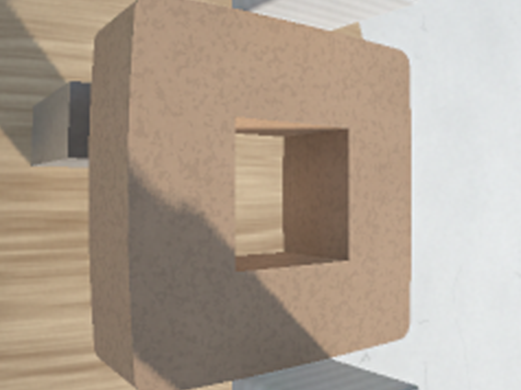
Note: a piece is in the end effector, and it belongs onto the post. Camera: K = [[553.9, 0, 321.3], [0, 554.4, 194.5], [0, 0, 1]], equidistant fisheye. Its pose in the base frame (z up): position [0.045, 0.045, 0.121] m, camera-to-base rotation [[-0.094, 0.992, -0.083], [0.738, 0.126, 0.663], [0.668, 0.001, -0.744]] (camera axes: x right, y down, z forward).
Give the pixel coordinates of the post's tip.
(104, 121)
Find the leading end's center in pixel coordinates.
(233, 194)
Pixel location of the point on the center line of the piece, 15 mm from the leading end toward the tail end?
(293, 194)
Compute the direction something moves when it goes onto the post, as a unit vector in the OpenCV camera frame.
[-0.67, 0.00, 0.74]
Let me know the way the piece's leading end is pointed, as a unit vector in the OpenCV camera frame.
[-0.65, 0.00, 0.76]
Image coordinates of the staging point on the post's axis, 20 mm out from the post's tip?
(155, 103)
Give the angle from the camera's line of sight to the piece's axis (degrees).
31°
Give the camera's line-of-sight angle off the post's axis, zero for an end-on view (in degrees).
21°
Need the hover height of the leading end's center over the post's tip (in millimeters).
14.1 mm
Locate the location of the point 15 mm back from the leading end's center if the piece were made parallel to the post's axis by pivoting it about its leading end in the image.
(296, 194)
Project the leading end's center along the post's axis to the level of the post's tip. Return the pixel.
(189, 194)
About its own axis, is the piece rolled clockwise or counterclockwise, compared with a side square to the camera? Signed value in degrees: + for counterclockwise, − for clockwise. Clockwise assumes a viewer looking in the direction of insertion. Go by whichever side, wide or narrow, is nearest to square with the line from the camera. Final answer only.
0
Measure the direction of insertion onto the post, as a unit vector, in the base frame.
[0.00, 0.00, -1.00]
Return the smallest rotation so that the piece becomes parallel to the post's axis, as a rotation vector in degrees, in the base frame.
[-1, 0, 0]
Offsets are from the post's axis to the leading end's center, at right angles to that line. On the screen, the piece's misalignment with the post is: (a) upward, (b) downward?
(b) downward
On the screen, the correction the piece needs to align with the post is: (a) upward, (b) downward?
(a) upward
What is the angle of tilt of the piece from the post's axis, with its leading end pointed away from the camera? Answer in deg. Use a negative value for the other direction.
1
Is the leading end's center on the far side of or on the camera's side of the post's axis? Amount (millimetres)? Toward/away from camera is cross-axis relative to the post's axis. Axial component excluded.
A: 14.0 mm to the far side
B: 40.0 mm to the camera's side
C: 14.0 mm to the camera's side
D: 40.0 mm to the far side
A
